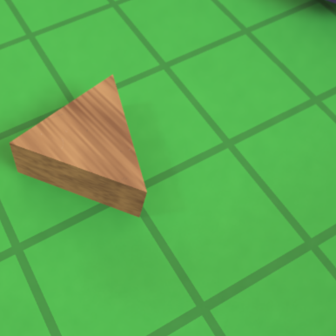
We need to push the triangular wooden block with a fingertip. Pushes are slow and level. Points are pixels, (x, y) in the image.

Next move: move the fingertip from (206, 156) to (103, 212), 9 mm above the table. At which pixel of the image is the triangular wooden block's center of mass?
(88, 148)

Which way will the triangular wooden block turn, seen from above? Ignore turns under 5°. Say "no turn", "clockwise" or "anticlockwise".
clockwise
